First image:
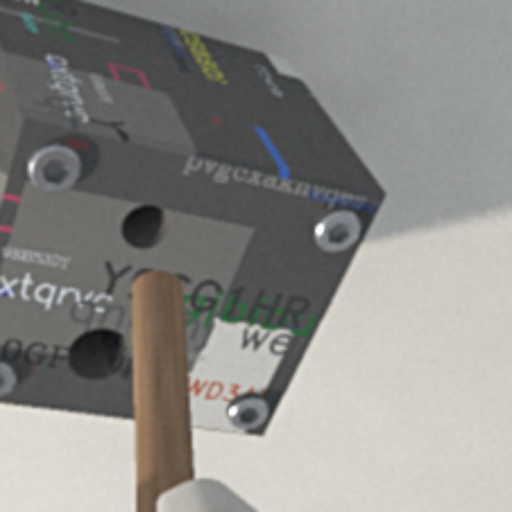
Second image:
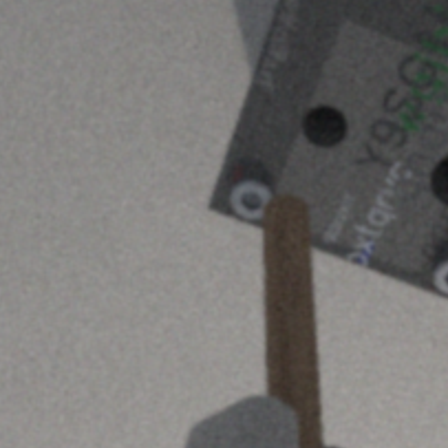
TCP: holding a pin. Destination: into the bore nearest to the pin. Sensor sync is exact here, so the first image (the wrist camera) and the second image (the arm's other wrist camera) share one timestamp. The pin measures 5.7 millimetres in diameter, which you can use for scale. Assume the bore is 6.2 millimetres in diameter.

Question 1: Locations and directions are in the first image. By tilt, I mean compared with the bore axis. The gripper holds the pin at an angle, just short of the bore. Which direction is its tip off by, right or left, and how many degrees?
Right, 13 degrees
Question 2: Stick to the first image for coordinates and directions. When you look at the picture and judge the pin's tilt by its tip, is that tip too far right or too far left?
The tip is too far right.
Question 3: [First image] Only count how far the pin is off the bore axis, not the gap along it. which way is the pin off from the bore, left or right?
left
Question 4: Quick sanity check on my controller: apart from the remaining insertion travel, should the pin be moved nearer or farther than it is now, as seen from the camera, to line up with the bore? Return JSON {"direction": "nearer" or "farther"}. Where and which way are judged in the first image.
{"direction": "farther"}
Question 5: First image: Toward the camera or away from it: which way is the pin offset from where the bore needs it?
Toward
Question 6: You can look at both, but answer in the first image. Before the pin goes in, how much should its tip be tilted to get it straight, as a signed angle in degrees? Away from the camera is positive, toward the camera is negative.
+5°
